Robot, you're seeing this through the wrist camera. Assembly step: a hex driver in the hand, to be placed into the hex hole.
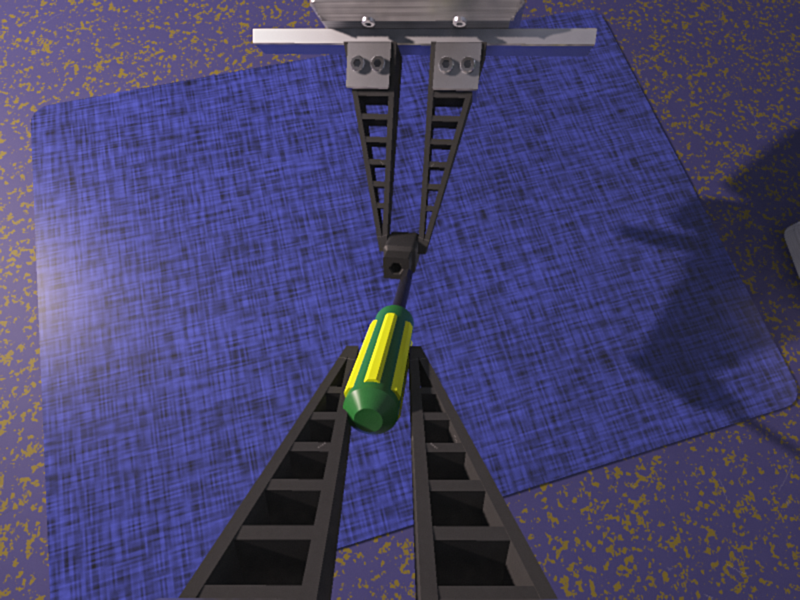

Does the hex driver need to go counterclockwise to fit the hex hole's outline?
No
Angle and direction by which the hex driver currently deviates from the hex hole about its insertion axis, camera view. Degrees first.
24° counterclockwise
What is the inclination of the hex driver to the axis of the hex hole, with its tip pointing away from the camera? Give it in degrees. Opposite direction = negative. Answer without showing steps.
+10
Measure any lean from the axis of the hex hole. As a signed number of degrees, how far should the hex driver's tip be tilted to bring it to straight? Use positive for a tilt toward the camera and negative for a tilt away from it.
+10°
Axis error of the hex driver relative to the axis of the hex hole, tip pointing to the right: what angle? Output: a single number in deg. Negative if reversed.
-1
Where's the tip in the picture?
[407, 273]
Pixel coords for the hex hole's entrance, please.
[396, 268]
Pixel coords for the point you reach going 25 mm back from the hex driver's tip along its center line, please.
[401, 296]
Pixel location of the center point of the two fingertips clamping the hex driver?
[383, 354]
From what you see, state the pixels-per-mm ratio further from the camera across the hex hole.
2.2
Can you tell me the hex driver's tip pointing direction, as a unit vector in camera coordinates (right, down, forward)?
[0.10, -0.37, 0.92]
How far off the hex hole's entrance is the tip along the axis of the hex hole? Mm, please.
2.3 mm
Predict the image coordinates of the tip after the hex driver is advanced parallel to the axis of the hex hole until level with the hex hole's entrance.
[408, 270]
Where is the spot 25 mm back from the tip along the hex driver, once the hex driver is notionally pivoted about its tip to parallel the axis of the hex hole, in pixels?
[396, 307]
